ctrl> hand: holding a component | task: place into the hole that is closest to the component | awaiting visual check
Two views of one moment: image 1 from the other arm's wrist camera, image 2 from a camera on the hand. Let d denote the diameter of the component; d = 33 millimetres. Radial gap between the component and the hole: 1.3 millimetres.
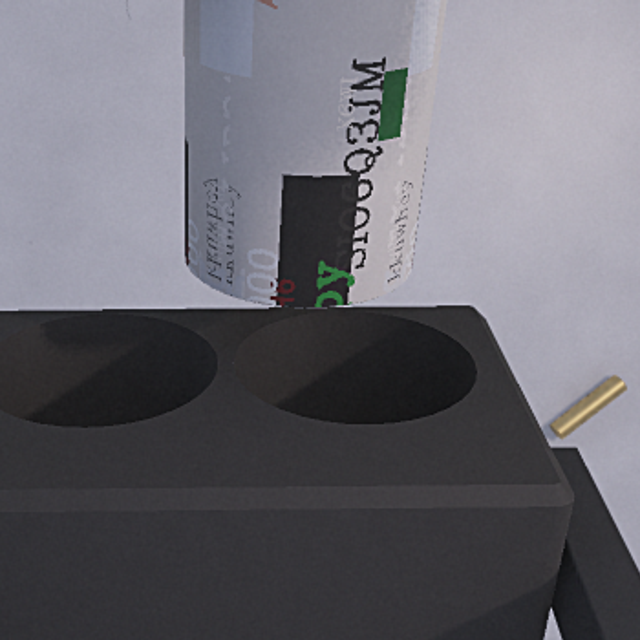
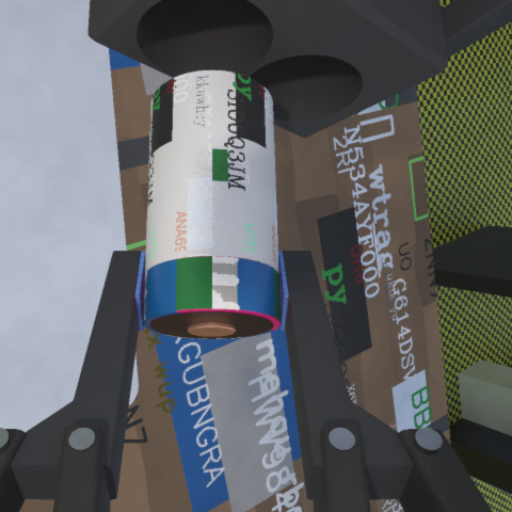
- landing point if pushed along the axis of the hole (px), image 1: (295, 342)
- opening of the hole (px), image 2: (204, 39)
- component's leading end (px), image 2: (212, 106)
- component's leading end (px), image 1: (297, 259)
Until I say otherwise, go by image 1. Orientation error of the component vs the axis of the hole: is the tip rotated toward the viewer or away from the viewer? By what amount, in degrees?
away, 1.5 deg
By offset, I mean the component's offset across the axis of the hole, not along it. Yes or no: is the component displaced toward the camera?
No
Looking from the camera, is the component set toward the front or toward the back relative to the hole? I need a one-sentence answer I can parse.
It is set toward the back.
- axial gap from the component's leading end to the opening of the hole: 13.5 mm
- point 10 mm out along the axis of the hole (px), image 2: (204, 72)
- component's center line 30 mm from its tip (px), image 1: (311, 43)
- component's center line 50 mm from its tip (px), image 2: (211, 283)
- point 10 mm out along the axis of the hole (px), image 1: (358, 299)
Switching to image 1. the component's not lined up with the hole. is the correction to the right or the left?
to the right
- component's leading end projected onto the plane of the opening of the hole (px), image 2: (212, 63)
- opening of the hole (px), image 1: (353, 362)
